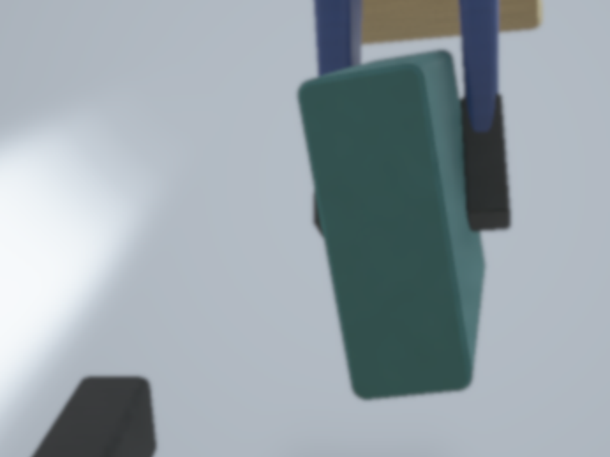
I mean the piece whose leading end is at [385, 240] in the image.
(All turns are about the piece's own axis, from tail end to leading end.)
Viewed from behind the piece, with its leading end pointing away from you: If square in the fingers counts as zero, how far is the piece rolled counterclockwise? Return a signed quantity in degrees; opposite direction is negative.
-4
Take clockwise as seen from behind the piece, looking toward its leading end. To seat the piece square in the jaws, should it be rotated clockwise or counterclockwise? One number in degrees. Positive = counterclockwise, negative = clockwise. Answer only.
4
